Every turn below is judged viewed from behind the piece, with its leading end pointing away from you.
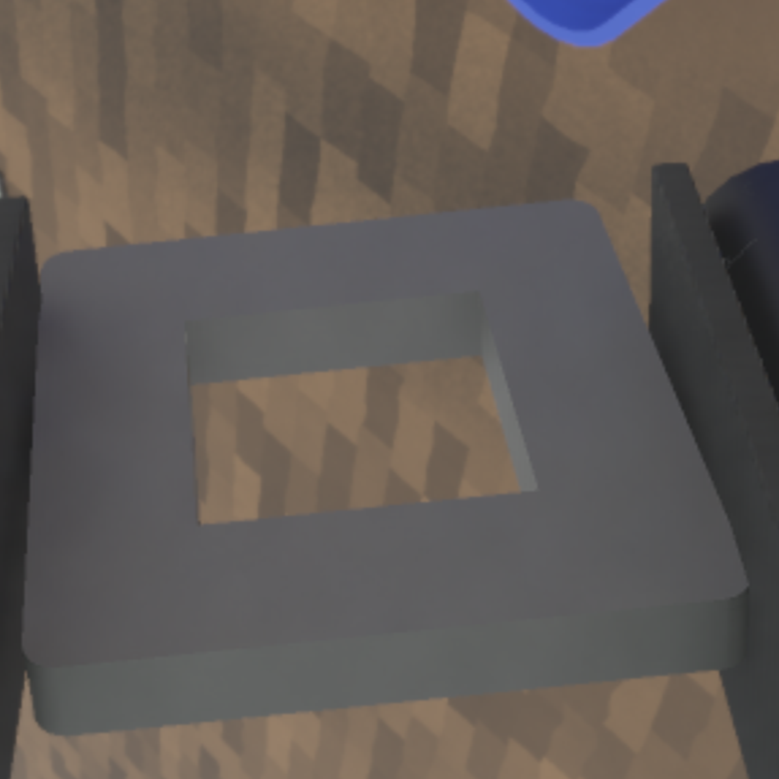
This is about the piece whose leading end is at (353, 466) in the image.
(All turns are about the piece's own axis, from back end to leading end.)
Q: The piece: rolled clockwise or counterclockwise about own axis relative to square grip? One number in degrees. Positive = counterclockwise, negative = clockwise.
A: 4

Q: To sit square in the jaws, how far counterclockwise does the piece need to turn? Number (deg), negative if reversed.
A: -4
